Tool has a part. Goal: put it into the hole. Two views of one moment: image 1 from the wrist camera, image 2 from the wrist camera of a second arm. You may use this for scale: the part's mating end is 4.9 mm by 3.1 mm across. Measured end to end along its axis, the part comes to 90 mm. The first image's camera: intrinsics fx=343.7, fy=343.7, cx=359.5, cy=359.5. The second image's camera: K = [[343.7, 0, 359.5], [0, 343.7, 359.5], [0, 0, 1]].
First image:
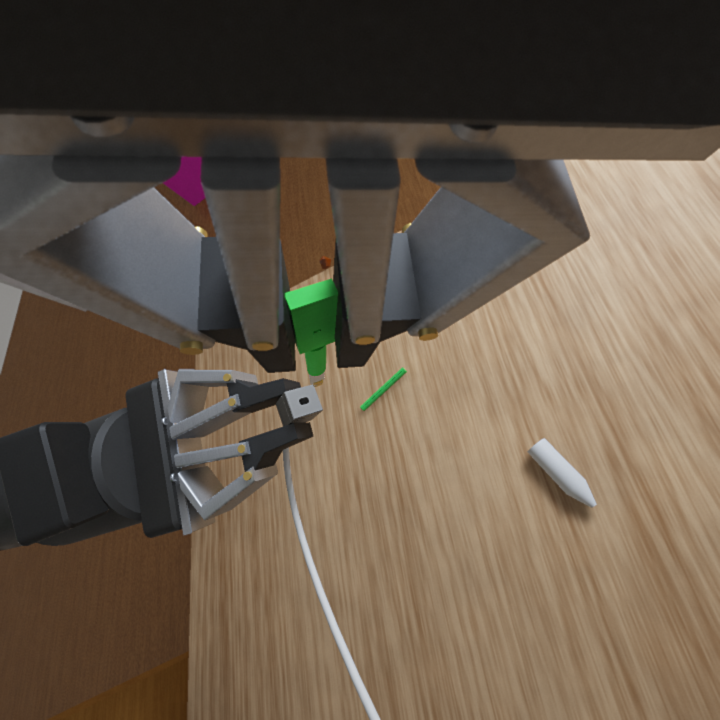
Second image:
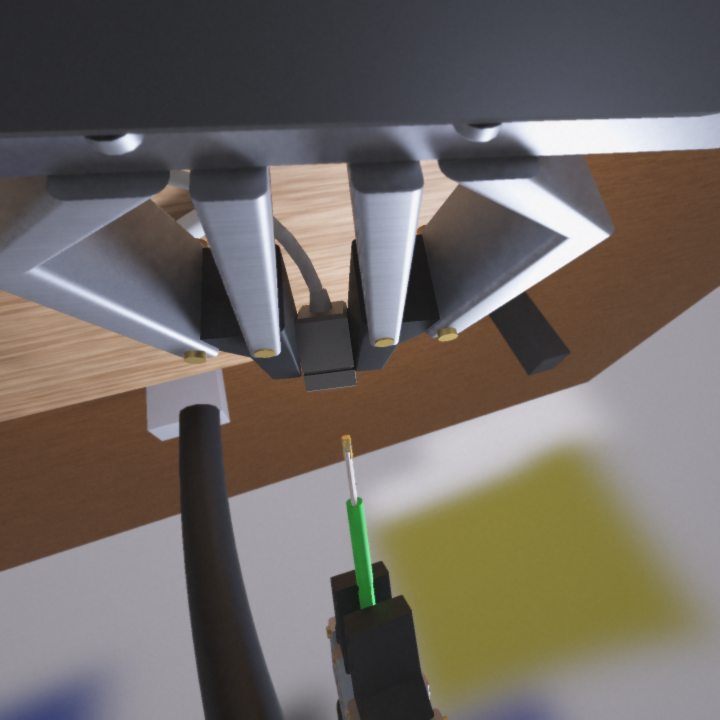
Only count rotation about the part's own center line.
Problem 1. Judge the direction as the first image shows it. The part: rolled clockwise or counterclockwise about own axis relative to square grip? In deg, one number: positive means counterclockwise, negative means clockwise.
18
